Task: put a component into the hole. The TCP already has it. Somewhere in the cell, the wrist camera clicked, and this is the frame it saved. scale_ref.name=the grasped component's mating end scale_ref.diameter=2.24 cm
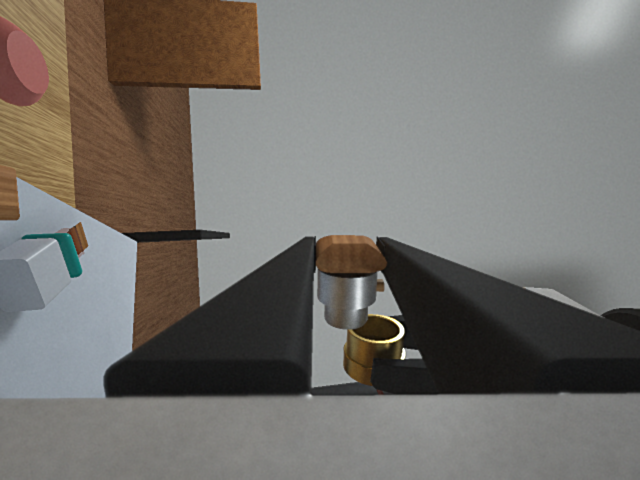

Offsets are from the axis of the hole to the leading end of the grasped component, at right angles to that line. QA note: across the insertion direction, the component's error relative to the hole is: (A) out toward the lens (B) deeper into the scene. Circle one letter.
A
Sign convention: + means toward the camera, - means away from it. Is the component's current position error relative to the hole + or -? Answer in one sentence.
The error is +.
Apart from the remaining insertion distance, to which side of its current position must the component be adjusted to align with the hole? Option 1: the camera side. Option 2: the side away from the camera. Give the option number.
2
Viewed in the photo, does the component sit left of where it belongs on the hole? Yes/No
Yes
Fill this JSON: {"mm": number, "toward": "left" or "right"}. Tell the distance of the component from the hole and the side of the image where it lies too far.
{"mm": 15.9, "toward": "left"}
